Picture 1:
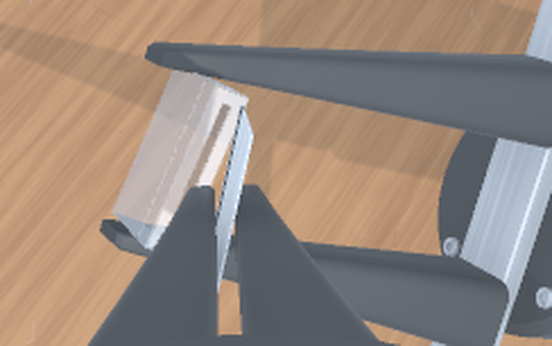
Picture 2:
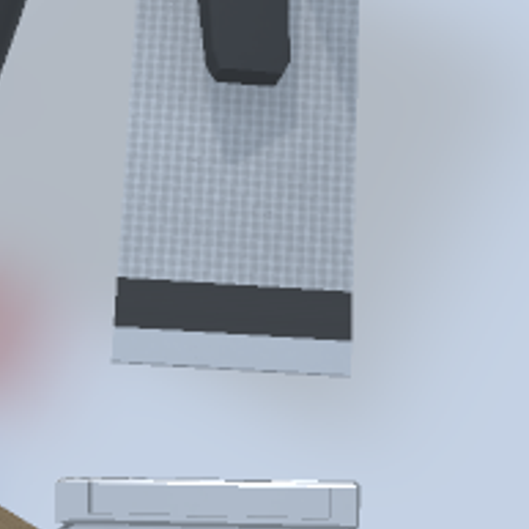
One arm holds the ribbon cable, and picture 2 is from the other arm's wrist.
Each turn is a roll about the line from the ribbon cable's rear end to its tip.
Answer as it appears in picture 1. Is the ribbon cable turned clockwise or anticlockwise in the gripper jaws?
clockwise
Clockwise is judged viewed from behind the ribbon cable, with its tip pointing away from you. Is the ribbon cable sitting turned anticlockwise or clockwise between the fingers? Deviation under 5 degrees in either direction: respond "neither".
clockwise
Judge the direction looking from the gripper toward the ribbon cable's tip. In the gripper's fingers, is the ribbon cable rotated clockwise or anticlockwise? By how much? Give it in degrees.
15 degrees clockwise
